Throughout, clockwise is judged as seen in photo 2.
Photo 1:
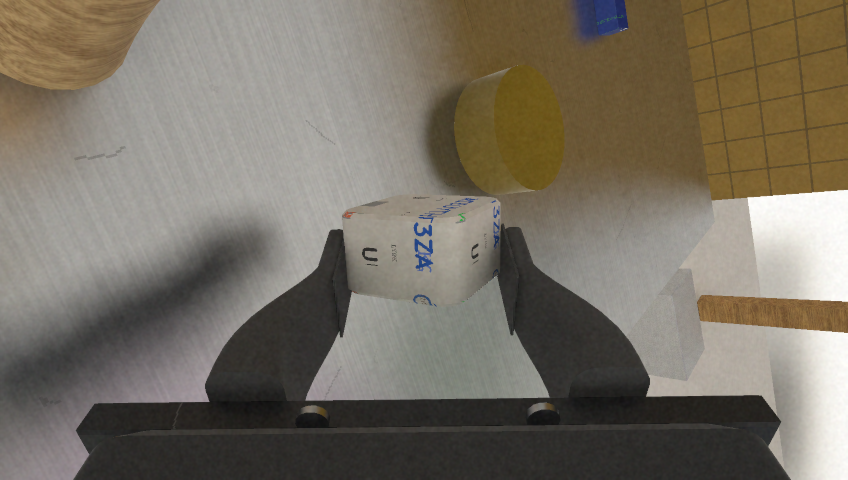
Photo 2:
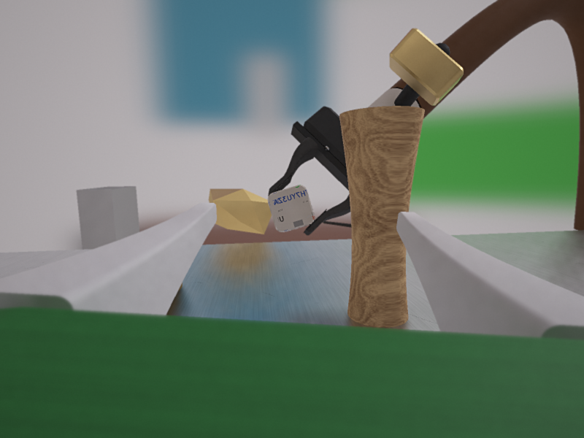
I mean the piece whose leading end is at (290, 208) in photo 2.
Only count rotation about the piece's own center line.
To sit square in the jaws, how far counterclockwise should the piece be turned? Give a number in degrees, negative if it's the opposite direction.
28
